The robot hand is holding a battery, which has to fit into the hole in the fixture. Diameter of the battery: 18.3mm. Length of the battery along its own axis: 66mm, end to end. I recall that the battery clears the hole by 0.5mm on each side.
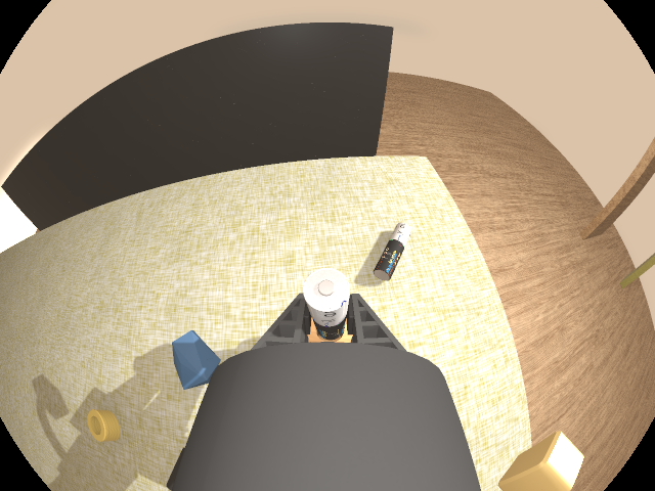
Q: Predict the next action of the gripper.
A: It's lined up and straight, so push it straight in.
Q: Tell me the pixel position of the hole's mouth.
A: (330,329)
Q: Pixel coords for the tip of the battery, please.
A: (330,326)
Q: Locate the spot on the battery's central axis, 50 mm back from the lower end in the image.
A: (327,301)
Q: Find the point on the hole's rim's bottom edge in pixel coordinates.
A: (330,342)
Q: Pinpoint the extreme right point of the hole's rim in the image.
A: (344,328)
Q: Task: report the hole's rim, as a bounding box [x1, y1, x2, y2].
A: [315, 315, 344, 342]
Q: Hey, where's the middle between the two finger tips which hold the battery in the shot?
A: (329,302)
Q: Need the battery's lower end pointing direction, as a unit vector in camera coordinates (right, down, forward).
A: [0.04, 0.55, 0.84]
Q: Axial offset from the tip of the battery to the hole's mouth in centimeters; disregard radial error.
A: Can't tell exactly when looking along the axis: about 0.5 to 2.2 cm. A look from the side would settle it.
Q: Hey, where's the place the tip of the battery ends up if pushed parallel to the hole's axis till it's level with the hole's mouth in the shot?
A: (330,329)
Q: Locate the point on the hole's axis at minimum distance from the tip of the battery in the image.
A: (330,326)
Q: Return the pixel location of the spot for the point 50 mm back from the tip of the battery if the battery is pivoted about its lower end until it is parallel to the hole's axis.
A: (331,301)
